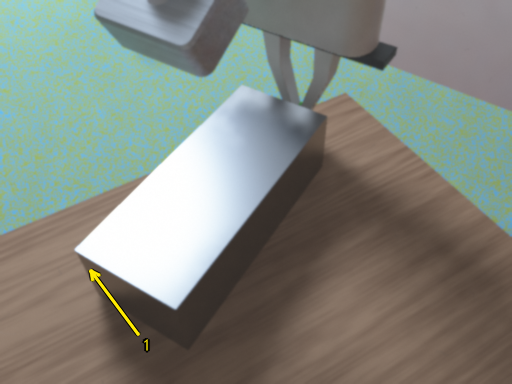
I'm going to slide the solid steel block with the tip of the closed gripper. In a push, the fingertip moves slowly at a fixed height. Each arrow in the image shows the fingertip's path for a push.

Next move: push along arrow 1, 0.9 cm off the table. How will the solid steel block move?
It slides, and turns clockwise by about 10° (seen from above).
